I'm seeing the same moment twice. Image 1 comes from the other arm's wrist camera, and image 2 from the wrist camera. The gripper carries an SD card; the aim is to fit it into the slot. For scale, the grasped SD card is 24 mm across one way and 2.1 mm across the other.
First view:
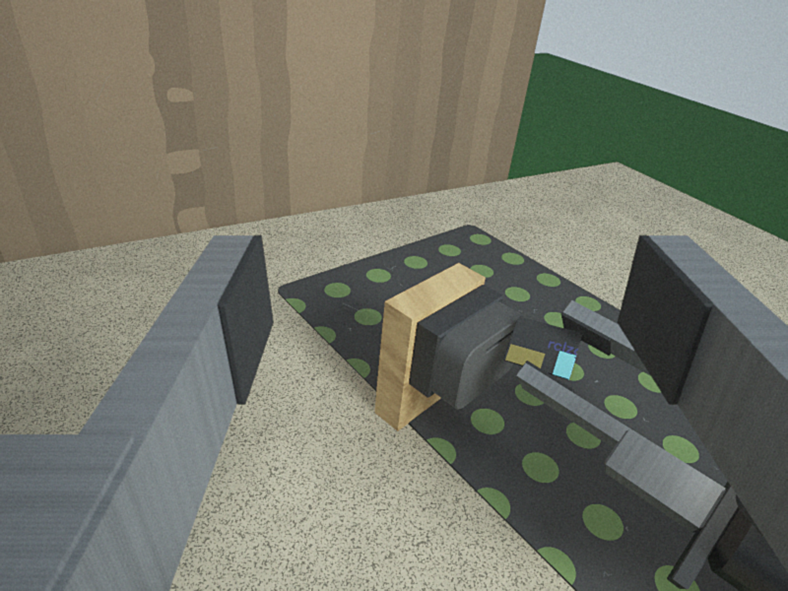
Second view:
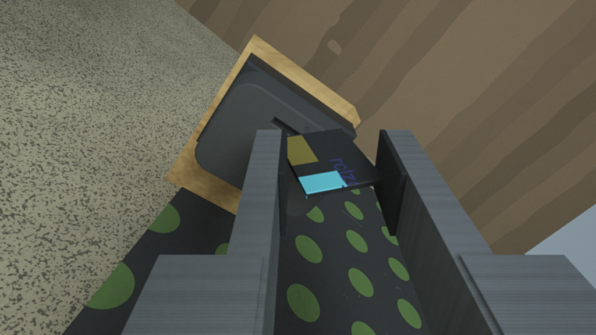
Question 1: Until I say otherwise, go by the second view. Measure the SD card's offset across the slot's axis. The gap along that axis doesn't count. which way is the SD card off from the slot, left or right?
right
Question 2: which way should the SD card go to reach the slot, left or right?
left
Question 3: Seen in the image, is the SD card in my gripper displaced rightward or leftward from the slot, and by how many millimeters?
Rightward, 3.5 mm
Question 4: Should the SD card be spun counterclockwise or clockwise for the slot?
Clockwise
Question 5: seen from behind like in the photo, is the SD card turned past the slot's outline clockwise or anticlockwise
anticlockwise
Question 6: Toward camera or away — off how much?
3.4 mm toward the camera.
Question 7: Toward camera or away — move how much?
3.4 mm away from the camera.
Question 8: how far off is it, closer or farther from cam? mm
closer, 3.4 mm
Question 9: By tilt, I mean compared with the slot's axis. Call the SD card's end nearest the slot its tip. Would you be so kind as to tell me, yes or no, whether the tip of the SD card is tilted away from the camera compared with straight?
No
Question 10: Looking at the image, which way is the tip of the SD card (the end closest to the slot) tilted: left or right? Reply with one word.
left
